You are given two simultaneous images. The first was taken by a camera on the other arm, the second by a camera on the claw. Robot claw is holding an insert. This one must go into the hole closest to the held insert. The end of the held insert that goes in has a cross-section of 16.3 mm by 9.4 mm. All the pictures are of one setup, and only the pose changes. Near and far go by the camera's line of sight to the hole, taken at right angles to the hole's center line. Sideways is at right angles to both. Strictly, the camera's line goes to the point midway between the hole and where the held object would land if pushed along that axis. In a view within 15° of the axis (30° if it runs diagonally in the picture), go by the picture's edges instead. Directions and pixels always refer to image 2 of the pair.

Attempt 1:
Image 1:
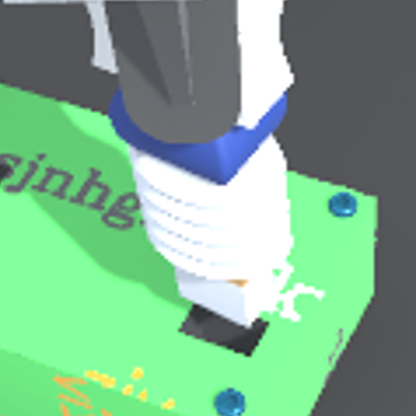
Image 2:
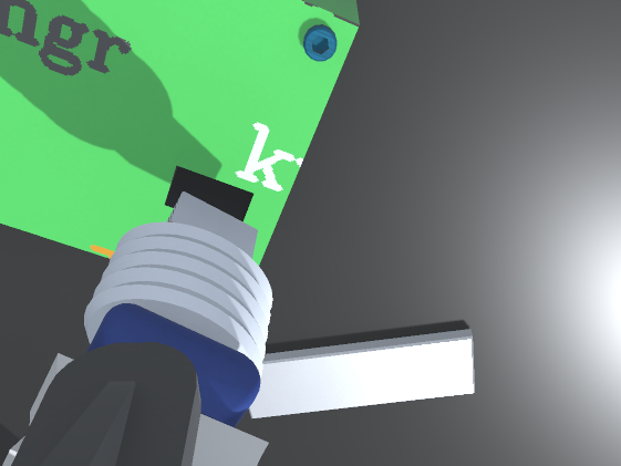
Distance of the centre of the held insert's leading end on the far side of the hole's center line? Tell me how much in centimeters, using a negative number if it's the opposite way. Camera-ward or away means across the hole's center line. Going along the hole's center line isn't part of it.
0.02
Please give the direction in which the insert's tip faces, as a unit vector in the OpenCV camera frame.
[0.03, -0.61, 0.79]

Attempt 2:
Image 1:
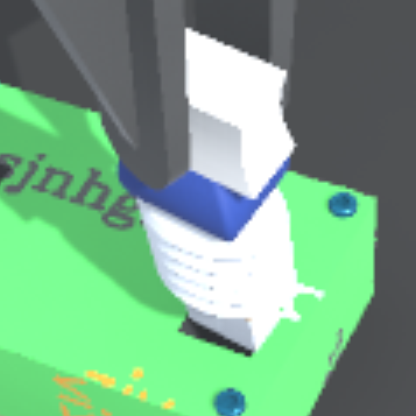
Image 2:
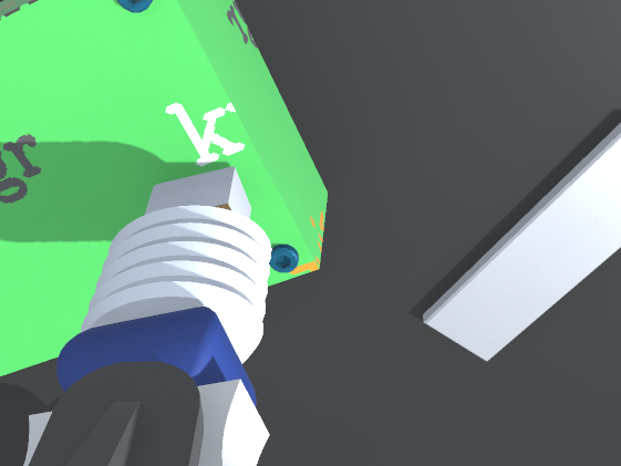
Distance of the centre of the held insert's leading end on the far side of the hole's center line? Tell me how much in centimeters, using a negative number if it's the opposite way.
-0.27
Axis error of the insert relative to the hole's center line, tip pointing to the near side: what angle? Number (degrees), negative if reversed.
4
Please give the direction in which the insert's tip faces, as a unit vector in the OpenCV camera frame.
[0.01, -0.71, 0.71]

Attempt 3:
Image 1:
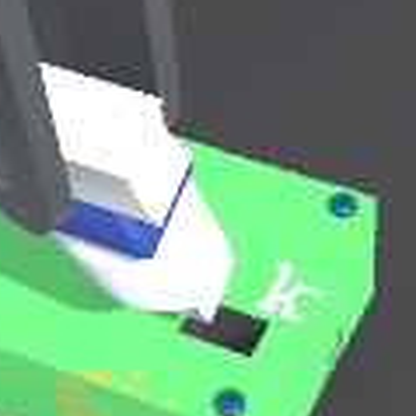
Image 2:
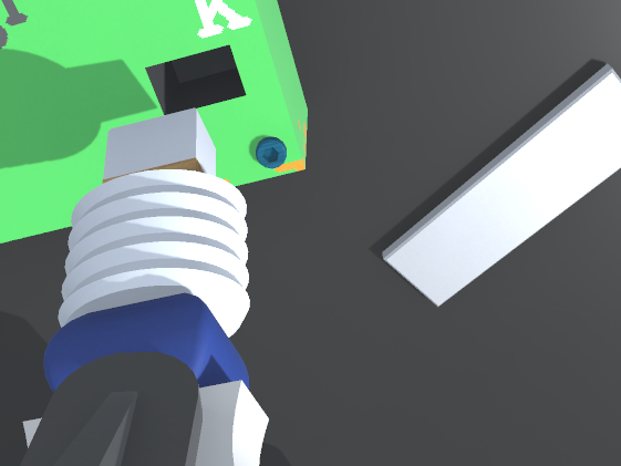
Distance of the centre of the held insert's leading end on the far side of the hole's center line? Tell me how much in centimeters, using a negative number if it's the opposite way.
0.68
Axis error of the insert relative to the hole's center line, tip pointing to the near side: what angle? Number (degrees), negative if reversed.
16
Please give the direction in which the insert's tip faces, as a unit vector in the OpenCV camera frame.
[-0.08, -0.84, 0.54]

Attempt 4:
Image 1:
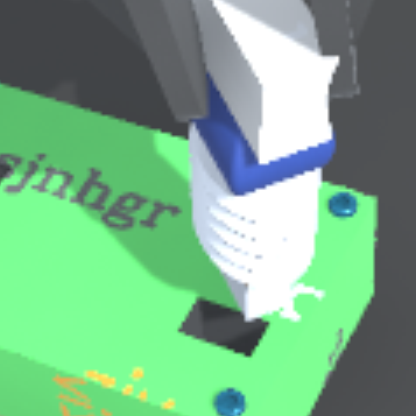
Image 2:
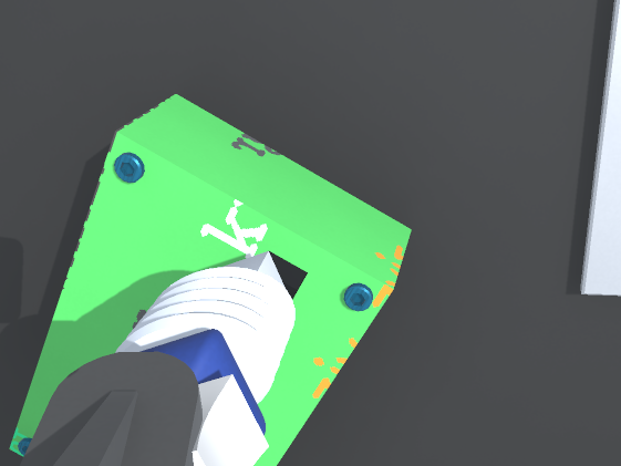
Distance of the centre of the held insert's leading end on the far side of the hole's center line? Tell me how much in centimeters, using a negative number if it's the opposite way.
-0.35
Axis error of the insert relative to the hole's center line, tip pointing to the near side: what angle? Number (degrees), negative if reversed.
-6
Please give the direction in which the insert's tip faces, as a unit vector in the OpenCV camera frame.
[0.13, -0.46, 0.88]

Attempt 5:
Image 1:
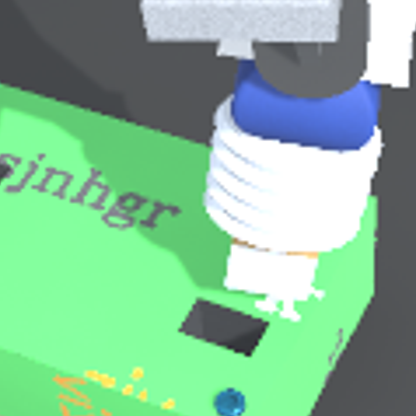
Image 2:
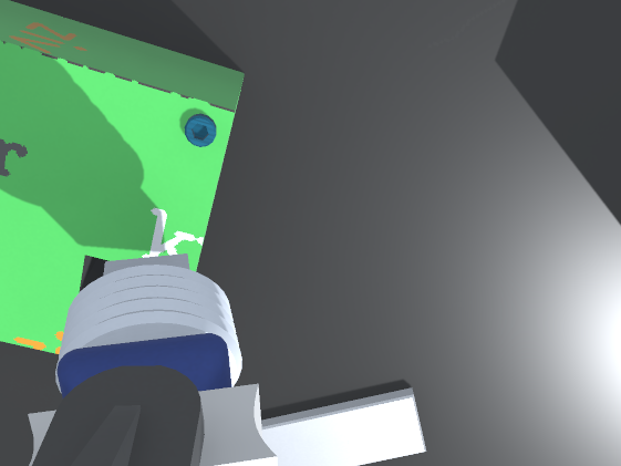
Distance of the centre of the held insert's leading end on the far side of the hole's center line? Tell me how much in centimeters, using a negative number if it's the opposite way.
-0.93
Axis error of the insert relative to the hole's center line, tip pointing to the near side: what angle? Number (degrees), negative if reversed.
-8
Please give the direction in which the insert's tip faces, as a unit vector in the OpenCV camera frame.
[-0.21, -0.46, 0.86]
